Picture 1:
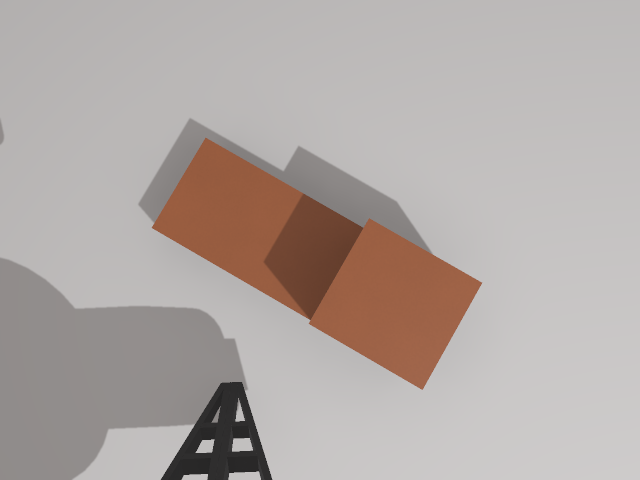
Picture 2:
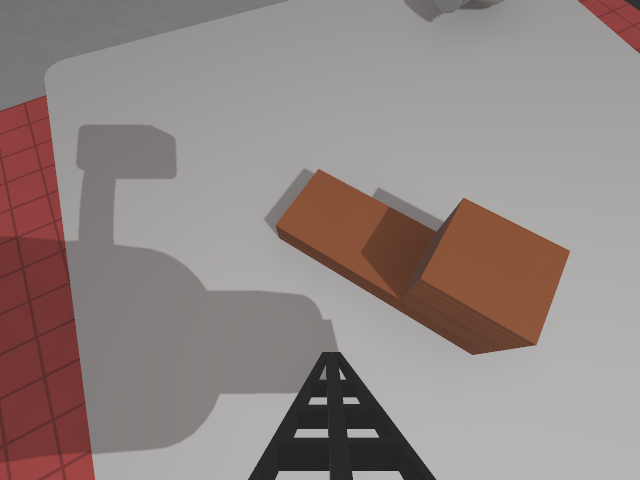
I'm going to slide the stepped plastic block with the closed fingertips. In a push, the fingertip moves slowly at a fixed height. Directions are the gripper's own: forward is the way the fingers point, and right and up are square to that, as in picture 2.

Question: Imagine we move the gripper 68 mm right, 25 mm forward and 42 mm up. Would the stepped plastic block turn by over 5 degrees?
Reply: Yes.
